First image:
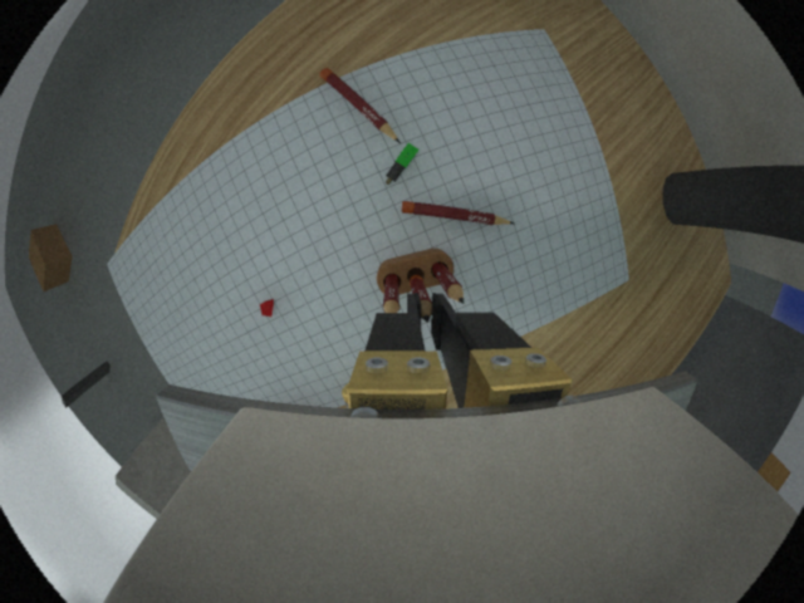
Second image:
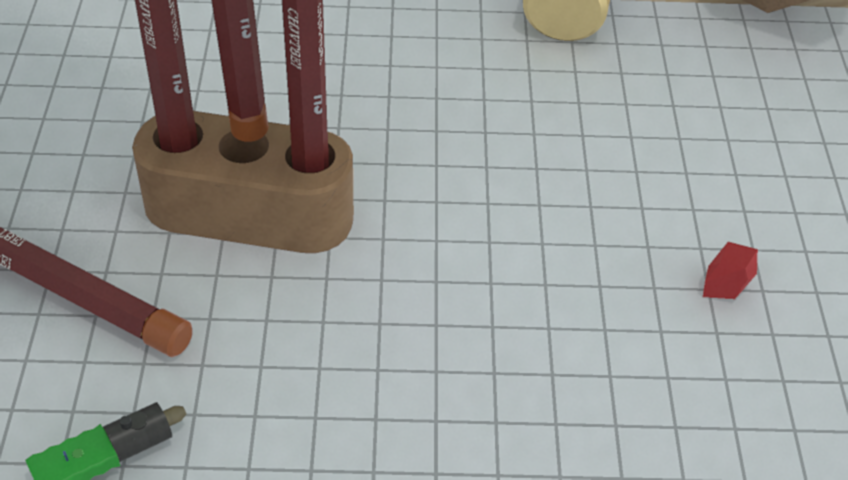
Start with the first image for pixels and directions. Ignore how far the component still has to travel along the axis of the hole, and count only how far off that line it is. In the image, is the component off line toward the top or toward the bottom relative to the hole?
Toward the bottom
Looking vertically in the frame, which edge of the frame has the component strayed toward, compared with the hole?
The bottom edge
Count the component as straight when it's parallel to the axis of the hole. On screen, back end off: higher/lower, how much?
Higher, 4.5°
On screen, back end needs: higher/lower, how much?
Lower, 4.5°
